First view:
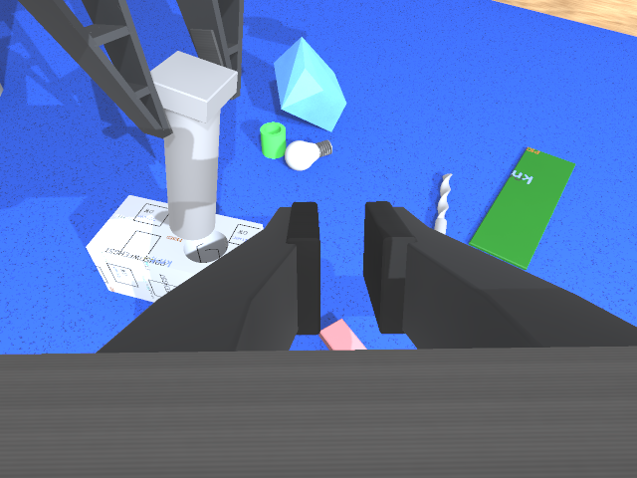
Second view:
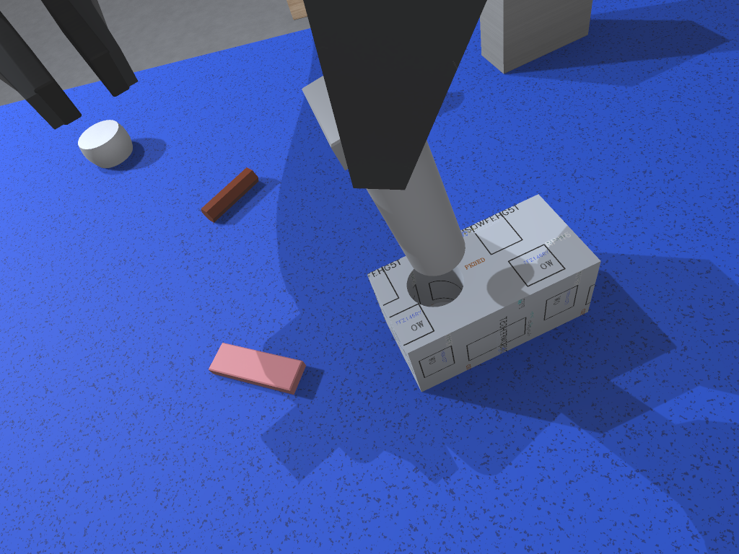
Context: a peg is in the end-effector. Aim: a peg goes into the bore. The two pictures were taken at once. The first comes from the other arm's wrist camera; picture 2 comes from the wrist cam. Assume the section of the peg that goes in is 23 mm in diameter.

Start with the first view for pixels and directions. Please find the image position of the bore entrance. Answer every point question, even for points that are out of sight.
[206, 245]

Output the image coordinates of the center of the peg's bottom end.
[192, 226]

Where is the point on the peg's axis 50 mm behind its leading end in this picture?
[191, 149]

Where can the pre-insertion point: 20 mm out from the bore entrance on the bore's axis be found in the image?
[199, 220]

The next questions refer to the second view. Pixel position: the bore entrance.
[434, 282]

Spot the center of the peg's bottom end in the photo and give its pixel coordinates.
[437, 252]

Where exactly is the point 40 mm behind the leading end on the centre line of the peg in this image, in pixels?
[409, 193]

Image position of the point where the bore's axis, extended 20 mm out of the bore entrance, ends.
[429, 254]

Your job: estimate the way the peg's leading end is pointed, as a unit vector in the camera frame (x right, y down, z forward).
[0.35, 0.45, 0.82]

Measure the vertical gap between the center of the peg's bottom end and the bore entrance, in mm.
16.1 mm

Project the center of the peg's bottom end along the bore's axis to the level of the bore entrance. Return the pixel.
[441, 275]

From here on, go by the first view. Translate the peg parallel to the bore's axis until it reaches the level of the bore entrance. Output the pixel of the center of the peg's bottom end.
[197, 246]

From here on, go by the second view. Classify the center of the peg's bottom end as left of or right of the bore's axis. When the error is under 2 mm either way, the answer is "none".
Right

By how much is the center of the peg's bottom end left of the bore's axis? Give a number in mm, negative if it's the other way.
-3.3

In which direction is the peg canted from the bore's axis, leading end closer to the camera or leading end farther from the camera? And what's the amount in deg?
Farther, 5°

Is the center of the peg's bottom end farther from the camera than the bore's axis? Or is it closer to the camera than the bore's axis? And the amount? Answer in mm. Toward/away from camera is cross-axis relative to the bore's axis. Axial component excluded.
Farther, 2.9 mm

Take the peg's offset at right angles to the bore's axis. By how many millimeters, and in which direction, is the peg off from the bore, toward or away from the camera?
2.9 mm away from the camera

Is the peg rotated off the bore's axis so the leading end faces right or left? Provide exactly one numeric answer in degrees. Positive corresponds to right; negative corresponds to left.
8
